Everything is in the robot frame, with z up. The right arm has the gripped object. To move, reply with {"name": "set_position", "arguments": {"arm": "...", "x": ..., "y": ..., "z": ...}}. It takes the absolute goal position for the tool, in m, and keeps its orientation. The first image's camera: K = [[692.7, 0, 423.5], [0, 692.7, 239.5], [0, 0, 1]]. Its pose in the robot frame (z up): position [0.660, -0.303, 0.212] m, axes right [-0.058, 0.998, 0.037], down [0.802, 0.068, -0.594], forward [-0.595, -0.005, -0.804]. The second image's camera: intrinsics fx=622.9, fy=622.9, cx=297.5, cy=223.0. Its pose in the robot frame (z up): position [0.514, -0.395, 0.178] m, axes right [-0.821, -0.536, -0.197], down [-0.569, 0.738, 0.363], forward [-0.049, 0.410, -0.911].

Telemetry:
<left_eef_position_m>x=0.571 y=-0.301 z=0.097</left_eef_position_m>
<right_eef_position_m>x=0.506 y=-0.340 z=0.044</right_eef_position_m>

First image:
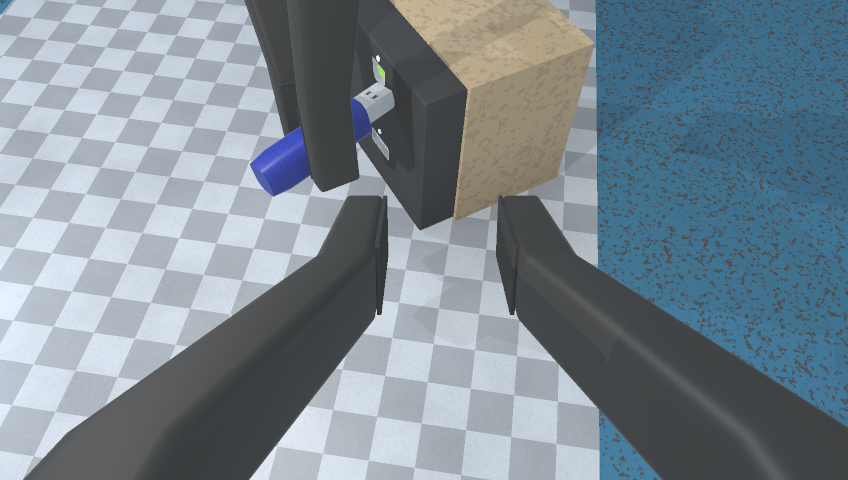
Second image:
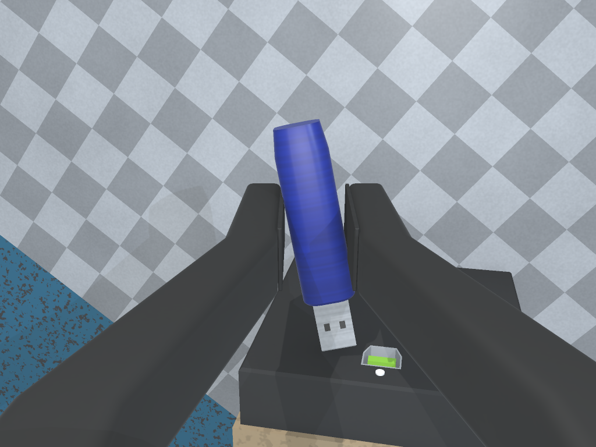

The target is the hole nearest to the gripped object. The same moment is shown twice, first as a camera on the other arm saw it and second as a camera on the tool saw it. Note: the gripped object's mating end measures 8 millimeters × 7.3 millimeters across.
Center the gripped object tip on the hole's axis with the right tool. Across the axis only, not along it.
{"name": "set_position", "arguments": {"arm": "right", "x": 0.497, "y": -0.346, "z": 0.044}}
